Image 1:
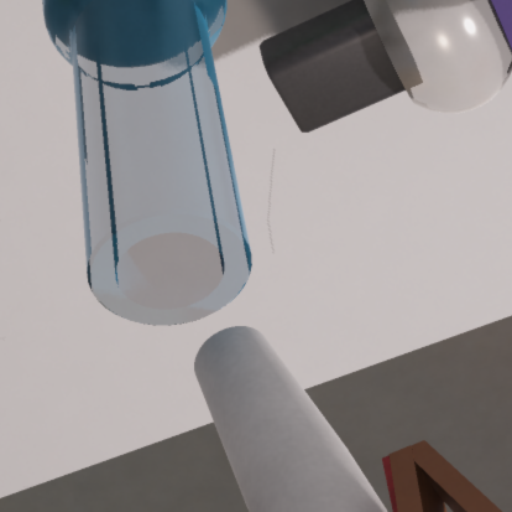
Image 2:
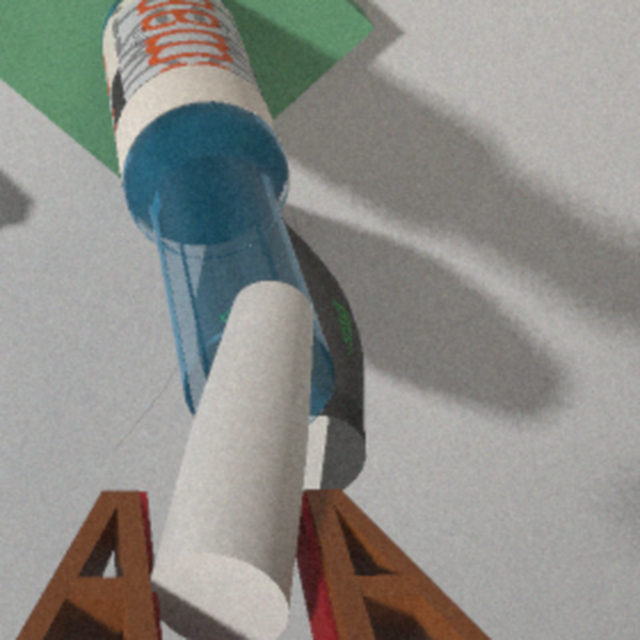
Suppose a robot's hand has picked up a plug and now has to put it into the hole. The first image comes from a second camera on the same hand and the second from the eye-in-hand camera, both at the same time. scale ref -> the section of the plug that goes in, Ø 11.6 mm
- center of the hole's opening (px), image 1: x=170, y=271
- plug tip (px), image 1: x=232, y=359
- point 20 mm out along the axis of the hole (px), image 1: x=189, y=419
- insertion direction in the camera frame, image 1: [-0.08, -0.66, 0.75]
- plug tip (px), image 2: x=273, y=313
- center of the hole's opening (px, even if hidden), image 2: x=259, y=385
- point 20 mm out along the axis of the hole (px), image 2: x=290, y=501
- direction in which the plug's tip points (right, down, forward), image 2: [0.25, -0.53, 0.81]
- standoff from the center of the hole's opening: 3.7 mm
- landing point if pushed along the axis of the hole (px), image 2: x=267, y=295
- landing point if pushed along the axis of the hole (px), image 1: x=228, y=334
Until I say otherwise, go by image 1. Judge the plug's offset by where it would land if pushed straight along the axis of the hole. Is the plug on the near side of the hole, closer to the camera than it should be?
No
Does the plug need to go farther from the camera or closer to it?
Closer to the camera, by 11.6 mm.
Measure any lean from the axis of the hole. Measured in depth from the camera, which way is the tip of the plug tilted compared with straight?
Away from the camera
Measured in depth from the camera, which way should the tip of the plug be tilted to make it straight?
Toward the camera
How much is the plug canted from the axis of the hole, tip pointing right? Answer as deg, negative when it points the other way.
-12
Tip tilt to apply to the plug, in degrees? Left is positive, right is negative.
-12°
